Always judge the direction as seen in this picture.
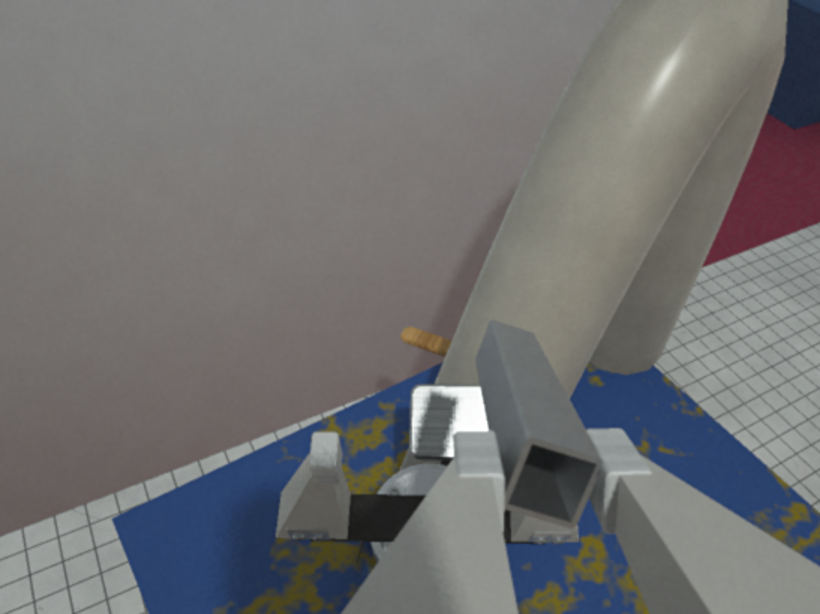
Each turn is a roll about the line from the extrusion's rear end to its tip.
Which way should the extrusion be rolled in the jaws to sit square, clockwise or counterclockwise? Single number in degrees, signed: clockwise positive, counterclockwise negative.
-19
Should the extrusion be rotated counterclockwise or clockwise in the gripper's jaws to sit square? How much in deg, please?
counterclockwise, 19 degrees
